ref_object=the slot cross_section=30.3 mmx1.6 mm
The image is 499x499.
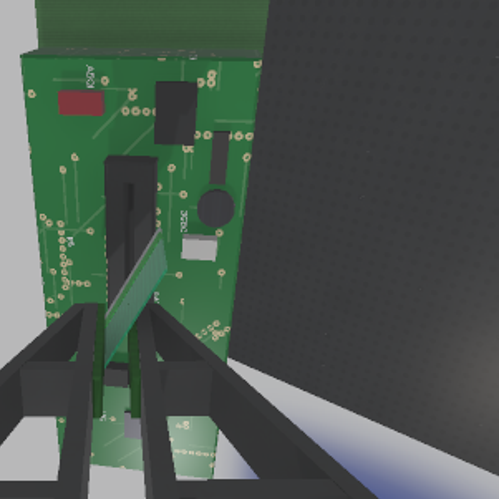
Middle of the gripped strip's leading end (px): (121, 291)
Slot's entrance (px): (129, 256)
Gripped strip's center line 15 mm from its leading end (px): (117, 317)
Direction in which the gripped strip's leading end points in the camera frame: [0.03, -0.36, 0.93]
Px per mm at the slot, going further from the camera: 4.3
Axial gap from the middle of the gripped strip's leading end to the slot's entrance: 8 mm
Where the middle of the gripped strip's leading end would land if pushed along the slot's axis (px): (128, 272)
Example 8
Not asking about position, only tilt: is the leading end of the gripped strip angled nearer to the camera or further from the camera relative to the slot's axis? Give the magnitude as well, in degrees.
13 degrees further
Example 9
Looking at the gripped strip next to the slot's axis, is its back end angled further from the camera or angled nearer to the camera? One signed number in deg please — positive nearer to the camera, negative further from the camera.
13
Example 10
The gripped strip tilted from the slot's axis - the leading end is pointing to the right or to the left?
Left
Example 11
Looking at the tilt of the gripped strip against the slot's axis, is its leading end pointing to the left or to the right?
Left
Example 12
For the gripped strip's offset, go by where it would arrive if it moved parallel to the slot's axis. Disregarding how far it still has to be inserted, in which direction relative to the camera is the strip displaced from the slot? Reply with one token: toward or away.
away
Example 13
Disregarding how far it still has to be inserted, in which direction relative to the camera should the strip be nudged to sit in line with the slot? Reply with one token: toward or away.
toward
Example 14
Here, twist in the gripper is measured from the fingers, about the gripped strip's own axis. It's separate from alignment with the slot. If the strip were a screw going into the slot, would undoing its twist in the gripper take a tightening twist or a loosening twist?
It would take a loosening twist of 30 degrees.
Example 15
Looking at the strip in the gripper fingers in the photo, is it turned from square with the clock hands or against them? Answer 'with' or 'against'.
with
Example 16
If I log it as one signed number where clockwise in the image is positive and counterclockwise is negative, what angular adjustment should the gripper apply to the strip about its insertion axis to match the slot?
-29°
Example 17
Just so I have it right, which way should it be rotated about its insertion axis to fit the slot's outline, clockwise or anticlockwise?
Anticlockwise
